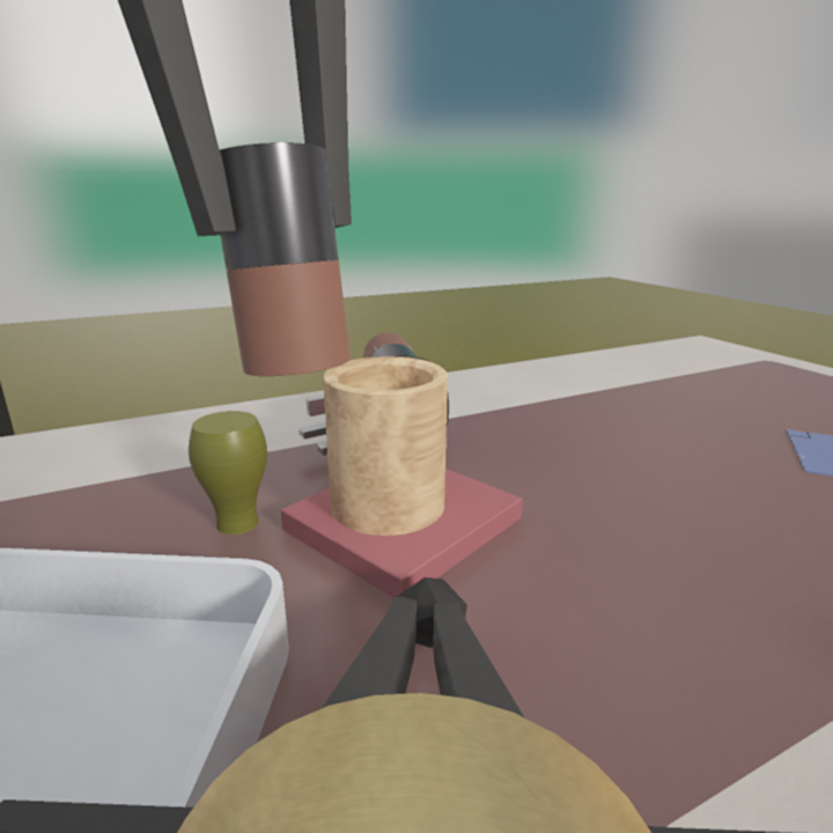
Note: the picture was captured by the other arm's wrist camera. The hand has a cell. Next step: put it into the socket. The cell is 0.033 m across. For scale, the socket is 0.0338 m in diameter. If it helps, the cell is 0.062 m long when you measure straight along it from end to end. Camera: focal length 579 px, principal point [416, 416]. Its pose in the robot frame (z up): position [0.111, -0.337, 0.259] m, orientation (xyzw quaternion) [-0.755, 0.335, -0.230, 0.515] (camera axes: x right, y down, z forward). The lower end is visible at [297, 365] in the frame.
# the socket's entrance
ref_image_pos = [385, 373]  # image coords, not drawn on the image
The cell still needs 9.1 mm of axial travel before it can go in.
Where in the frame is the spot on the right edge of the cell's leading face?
[350, 359]
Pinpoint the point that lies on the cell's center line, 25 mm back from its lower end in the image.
[286, 283]
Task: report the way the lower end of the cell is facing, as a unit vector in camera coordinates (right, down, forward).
[0.09, 0.96, 0.27]
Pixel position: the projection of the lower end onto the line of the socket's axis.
[385, 348]
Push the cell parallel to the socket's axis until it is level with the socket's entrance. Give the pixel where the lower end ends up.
[300, 393]
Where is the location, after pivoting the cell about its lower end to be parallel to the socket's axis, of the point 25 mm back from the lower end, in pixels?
[291, 284]
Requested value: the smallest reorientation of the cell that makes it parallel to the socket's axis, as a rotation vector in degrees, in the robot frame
[8, -1, 0]
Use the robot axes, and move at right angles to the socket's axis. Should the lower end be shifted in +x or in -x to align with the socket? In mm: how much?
33.6 mm +x
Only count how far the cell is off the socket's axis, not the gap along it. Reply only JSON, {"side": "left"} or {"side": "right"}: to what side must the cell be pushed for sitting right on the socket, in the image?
{"side": "right"}
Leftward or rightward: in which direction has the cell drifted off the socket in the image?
Leftward
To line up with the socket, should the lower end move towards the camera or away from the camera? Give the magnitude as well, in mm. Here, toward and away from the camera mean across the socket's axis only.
18.3 mm away
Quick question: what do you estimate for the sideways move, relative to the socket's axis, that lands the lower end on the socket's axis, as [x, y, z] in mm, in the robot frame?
[33.6, -4.7, 0.0]
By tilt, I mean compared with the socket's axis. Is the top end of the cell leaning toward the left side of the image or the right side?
Left side
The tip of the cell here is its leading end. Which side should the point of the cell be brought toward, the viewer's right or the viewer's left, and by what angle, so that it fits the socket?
The viewer's left, 4.4°
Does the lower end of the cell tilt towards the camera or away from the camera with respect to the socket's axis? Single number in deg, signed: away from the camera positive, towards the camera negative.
-6.3
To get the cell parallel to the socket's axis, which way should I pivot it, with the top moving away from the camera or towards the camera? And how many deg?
6.3° towards
